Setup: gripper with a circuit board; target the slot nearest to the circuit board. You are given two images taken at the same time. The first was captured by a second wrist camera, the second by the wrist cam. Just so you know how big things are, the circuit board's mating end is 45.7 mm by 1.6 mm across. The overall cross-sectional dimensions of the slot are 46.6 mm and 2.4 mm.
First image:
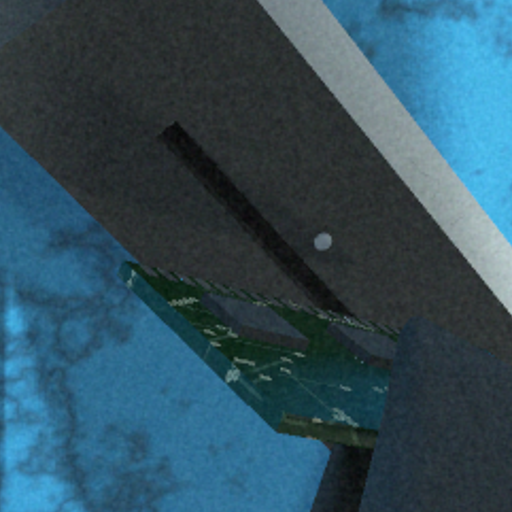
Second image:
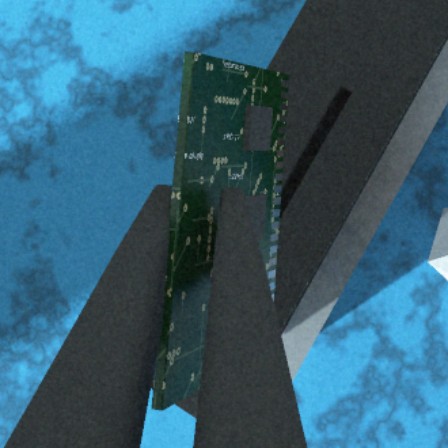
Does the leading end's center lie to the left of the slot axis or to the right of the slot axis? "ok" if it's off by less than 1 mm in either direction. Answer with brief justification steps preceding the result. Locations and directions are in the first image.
Leading end at (317, 315), slot at (291, 265)
Gap along the axis ≈ 10.8 mm
Pushed straight in, it lands at (289, 267)
Its miss has a component of 3.4 px to the left
Scale that way ≈ 9.21 px/mm
Offset = 3.4 / 9.21 = 0.4 mm
So: ok

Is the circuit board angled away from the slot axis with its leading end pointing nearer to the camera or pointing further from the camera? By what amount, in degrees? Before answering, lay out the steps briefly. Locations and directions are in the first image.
Leading end at (317, 315)
10 mm back along its center line: (358, 347)
If it were straight, that would be at (346, 364)
The difference has a component of 6.8 px nearer to the camera
At about 7.71 px/mm, that's 6.8 / 7.71 = 0.9 mm
Its tail end leans asin(0.9 / 10) = 5° that way, so its leading end points further from the camera
So: further, 5 deg

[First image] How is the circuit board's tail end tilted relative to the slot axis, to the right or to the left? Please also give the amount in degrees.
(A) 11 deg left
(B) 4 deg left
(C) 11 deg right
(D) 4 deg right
C

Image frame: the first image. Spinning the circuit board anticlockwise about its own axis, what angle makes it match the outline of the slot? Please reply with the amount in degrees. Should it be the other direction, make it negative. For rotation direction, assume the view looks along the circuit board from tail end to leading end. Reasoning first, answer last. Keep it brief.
Across its leading end, its midline runs from (314, 322) to (320, 308)
Matched to the slot, that would run from (312, 320) to (323, 309)
So it's rolled about 27° anticlockwise
So: -27

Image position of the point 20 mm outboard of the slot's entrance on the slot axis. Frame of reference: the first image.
(347, 357)

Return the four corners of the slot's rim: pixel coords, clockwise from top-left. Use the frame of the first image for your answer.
(157, 137), (176, 122), (406, 374), (390, 387)

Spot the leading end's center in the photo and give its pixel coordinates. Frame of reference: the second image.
(276, 206)

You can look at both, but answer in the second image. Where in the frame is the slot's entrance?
(283, 199)

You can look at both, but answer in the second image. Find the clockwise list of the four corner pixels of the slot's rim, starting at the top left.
(340, 86), (351, 92), (224, 315), (213, 307)

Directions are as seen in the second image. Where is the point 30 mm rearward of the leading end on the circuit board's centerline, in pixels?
(203, 219)

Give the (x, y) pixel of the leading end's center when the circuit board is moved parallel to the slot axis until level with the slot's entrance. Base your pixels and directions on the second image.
(285, 199)

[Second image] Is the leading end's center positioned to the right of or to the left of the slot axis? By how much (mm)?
right, 0.3 mm
